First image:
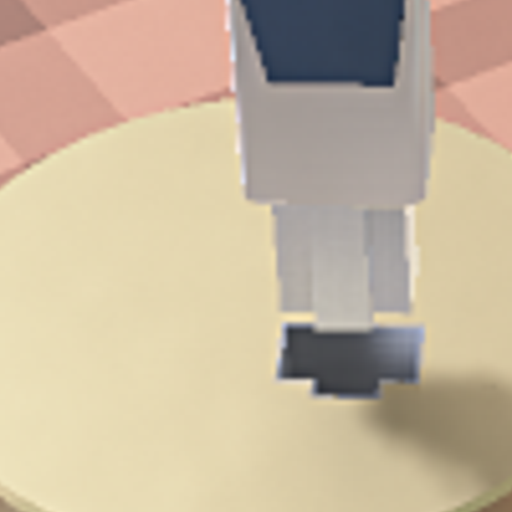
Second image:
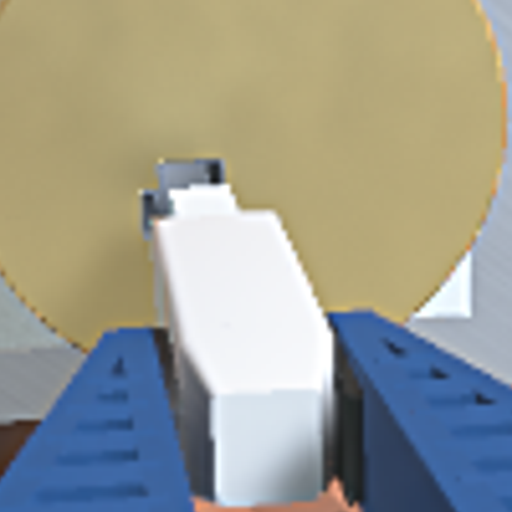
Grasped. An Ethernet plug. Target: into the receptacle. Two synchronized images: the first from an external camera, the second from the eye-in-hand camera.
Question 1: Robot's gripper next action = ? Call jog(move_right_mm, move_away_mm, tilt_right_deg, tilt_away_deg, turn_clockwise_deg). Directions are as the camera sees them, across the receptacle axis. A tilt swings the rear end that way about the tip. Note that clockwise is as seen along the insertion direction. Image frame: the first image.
jog(-0.2, -0.2, 1, 0, 0)
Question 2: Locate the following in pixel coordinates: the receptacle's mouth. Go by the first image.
(350, 352)
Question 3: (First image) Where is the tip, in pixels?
(349, 290)
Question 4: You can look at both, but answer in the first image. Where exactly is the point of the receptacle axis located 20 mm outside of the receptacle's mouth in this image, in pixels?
(340, 180)
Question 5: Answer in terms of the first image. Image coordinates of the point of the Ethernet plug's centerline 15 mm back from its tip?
(340, 160)
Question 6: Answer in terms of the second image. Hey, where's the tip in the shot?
(201, 234)
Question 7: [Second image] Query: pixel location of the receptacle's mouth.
(192, 211)
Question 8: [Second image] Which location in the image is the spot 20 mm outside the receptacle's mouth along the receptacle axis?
(212, 276)
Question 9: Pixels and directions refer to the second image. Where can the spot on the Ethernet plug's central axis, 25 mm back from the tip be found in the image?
(228, 323)
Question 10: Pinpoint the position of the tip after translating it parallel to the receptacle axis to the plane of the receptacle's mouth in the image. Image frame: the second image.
(194, 212)
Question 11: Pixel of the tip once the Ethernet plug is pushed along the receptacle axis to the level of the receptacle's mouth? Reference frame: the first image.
(352, 351)
